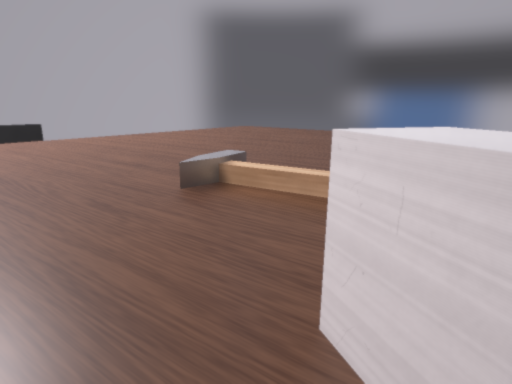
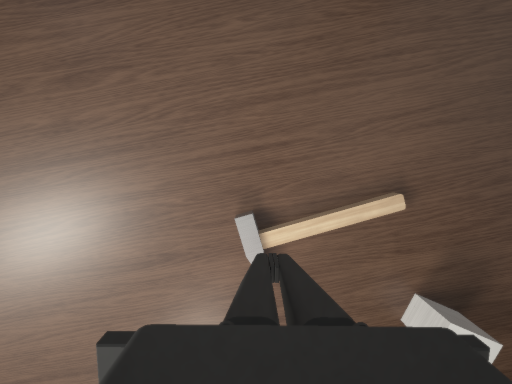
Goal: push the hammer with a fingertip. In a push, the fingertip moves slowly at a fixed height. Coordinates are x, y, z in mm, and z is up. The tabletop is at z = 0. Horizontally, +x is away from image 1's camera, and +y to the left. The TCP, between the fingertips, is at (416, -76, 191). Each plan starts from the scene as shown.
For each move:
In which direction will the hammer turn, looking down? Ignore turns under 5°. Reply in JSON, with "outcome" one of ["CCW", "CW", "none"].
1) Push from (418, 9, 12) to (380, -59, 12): {"outcome": "none"}
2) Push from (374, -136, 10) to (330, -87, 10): {"outcome": "CW"}
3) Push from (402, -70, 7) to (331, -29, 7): {"outcome": "CW"}
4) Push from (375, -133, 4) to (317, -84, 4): {"outcome": "CW"}
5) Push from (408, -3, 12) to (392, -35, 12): {"outcome": "none"}
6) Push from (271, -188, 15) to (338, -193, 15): {"outcome": "CCW"}
